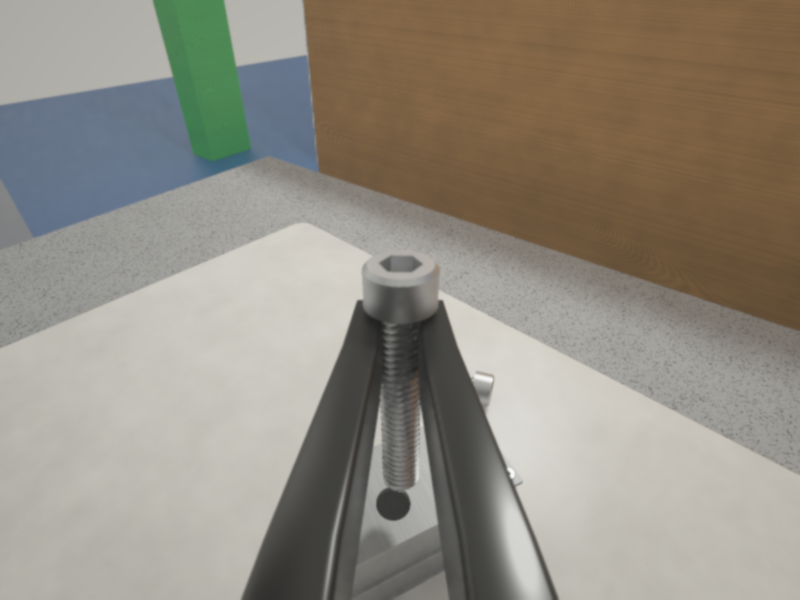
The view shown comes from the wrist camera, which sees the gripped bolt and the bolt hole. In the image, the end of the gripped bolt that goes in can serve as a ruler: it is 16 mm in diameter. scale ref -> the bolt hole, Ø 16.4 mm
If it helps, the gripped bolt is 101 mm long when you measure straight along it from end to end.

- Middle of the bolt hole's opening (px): x=393, y=503
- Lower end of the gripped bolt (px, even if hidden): x=400, y=476
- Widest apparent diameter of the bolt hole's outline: 35 px
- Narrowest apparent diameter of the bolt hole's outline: 34 px
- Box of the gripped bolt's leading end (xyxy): [383, 462, 417, 491]
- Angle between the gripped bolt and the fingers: 90°
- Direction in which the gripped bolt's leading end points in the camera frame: [0.00, 0.87, 0.50]
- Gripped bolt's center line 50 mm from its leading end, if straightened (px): x=404, y=401
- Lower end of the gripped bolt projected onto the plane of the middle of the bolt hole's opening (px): x=399, y=504
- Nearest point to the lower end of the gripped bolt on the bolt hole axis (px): x=394, y=475
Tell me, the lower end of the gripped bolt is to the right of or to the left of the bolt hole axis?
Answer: Right
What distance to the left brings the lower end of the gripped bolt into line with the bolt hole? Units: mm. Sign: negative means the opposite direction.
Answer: 2.7
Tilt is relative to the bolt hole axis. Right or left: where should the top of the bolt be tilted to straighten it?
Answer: right
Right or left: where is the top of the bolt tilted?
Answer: left
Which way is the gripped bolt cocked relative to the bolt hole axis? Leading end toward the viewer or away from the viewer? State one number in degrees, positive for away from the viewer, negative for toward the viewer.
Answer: -8
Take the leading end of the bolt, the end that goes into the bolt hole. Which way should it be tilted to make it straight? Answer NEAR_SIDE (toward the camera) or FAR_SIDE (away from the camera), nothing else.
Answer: FAR_SIDE
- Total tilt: 8°
